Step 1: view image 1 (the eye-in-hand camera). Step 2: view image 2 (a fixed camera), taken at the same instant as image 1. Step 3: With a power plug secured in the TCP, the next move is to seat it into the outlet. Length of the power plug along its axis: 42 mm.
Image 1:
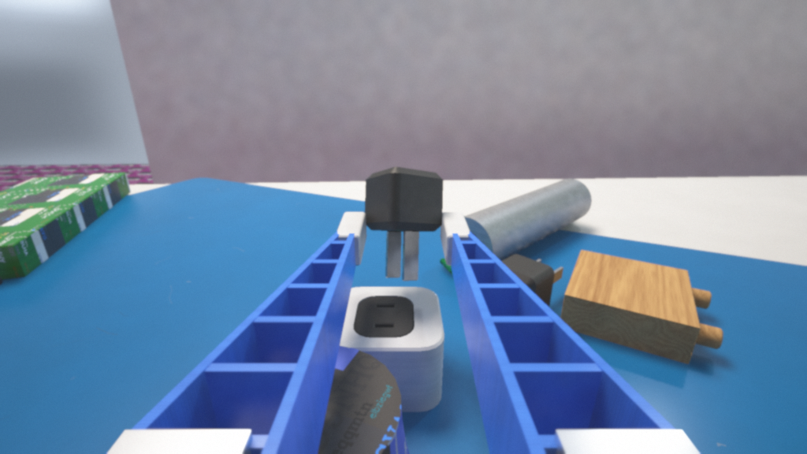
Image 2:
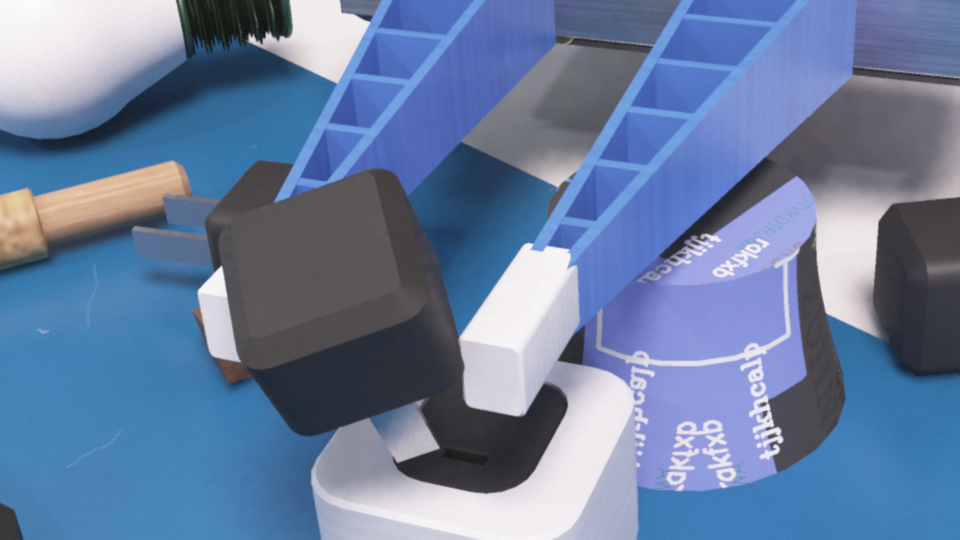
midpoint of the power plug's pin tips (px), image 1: x=401, y=279
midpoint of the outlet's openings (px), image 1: x=384, y=314
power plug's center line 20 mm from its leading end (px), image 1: x=402, y=228
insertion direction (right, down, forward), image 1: [0.00, 0.93, 0.36]
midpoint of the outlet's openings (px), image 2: x=481, y=428
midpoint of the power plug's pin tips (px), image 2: x=409, y=414
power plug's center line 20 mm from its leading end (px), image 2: x=366, y=343
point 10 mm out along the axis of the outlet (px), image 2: x=476, y=375
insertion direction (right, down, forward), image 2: [0.08, 0.83, 0.55]
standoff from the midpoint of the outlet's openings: 9.4 mm
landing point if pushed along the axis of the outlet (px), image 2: x=415, y=464
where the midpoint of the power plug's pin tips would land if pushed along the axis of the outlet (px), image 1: x=401, y=299
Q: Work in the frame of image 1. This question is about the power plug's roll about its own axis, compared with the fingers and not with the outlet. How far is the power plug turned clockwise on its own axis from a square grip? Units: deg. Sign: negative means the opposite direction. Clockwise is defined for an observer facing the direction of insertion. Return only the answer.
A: -32
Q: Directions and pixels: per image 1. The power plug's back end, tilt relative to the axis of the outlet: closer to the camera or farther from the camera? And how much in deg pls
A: 24° farther
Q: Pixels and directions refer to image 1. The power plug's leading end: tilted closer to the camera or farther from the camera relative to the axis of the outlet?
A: closer
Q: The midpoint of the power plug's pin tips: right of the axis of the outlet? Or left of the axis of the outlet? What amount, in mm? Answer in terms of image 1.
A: 6.4 mm right
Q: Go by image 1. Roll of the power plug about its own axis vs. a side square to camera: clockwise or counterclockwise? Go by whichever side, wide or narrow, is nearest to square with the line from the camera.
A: counterclockwise
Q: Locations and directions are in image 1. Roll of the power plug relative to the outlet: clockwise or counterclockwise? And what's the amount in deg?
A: 32° counterclockwise
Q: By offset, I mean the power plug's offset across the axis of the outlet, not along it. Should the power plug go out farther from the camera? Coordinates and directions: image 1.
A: No
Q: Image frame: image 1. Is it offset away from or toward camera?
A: Away
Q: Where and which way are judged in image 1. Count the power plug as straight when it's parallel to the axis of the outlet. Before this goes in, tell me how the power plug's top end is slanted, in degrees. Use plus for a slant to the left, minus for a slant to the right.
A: -2°
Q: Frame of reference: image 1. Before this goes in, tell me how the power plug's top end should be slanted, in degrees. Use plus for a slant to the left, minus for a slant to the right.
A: +2°
